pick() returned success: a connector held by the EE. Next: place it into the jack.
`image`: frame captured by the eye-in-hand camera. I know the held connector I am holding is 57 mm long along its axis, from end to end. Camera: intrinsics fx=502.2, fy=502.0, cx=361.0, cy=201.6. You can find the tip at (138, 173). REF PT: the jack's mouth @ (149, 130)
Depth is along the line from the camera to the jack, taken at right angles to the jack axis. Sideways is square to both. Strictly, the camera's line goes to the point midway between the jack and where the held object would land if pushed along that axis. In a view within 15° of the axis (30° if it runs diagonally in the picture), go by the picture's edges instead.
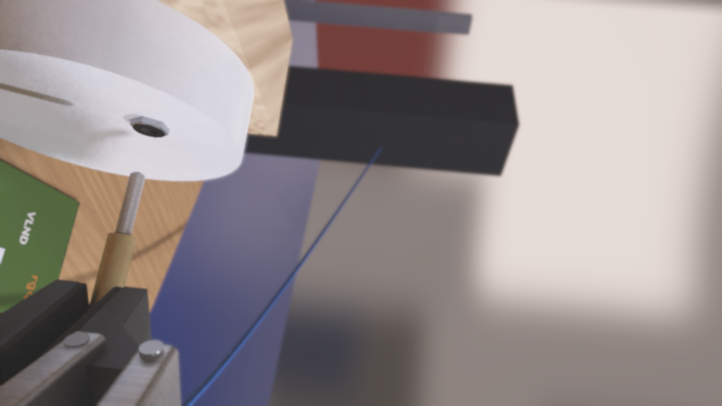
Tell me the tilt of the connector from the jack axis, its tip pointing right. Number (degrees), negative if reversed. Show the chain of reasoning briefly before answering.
Tip at (138, 173)
30 mm back along its center line: (111, 280)
If it were straight, that would be at (111, 280)
The difference has a component of 0.5 px left
At about 4.23 px/mm, that's 0.5 / 4.23 = 0.1 mm
Its tail end leans asin(0.1 / 30) = 0° that way
So: 0

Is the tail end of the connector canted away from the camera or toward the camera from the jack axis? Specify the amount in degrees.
0 degrees

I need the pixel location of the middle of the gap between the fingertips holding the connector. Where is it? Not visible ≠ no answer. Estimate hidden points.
(105, 318)

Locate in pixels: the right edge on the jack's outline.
(156, 133)

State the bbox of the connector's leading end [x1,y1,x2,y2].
[132, 171, 143, 175]

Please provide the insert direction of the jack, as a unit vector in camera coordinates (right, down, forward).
[0.10, -0.95, 0.30]

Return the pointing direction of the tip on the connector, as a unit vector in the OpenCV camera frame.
[0.10, -0.95, 0.30]

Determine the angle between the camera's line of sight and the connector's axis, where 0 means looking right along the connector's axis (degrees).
73 degrees

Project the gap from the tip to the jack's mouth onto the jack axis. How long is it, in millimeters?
13.0 mm

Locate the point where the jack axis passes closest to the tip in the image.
(138, 173)
